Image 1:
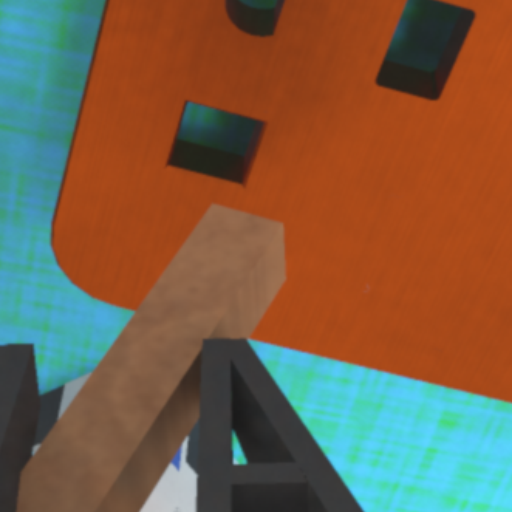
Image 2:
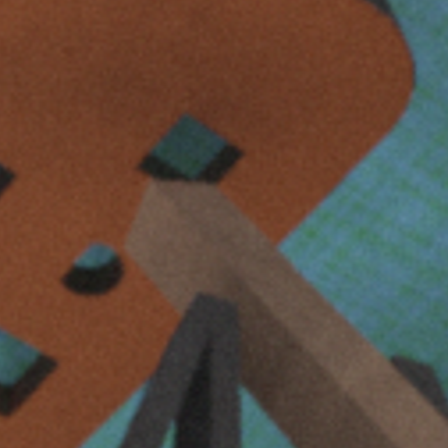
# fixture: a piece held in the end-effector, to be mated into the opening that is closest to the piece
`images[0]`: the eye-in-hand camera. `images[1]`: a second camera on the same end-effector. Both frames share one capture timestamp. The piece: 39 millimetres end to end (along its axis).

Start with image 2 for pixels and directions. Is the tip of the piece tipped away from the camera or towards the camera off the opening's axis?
towards

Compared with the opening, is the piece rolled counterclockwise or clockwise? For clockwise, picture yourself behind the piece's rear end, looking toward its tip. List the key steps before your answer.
Across its tip, its midline runs from [156, 249] to [182, 182]
Matched to the opening, that would run from [147, 247] to [191, 184]
So it's rolled about 17° counterclockwise
So: counterclockwise

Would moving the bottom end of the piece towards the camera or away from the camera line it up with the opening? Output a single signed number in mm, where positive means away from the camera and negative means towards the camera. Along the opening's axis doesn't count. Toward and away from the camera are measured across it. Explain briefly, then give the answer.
Image 2: tip at [169, 216], opening at [191, 162]
Image 1: tip at [249, 241], opening at [215, 145]
Let g be the gap along the axis, d the offset away from image 2's camera, and s the offset to the right in image 2
s ≈ -2.7 mm
In image 2 it looks 4.6 mm out along the axis: 0.53 g + 0.85 d + 0.01 s = 4.6
In image 1 it looks 8.5 mm out along the axis: 0.54 g - 0.69 d + 0.48 s = 8.5
Solving: g = 14.0 mm, d = -3.3 mm
So: 3.3

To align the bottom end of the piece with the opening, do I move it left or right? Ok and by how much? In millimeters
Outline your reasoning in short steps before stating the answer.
Tip at [169, 216], opening at [191, 162]
Gap along the axis ≈ 13.9 mm
Pushed straight in, it lands at [160, 138]
Its miss has a component of 27.2 px left
Scale that way ≈ 10.09 px/mm
Offset = 27.2 / 10.09 = 2.7 mm
So: right, 2.7 mm

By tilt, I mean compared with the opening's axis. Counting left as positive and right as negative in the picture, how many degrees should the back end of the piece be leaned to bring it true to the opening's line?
24°

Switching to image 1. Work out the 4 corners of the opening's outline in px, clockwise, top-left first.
[187, 103], [264, 123], [242, 186], [168, 167]

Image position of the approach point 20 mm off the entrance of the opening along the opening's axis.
[203, 267]

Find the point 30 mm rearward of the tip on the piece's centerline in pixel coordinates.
[89, 481]

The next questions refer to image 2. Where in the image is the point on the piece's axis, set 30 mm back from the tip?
[351, 414]

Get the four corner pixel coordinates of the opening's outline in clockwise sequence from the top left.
[185, 114], [246, 155], [196, 208], [135, 169]

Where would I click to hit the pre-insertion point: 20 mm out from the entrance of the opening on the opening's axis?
[207, 279]

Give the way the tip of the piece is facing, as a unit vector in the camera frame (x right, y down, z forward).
[-0.52, -0.49, 0.70]

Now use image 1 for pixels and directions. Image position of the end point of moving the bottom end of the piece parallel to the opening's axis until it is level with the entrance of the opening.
[254, 159]

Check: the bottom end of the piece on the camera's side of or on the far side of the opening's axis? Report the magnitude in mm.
far side, 1.2 mm

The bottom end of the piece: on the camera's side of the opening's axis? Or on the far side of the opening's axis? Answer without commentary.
far side

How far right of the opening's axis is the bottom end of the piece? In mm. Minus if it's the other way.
4.0

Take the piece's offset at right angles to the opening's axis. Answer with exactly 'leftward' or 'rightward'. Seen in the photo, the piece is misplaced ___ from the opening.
rightward
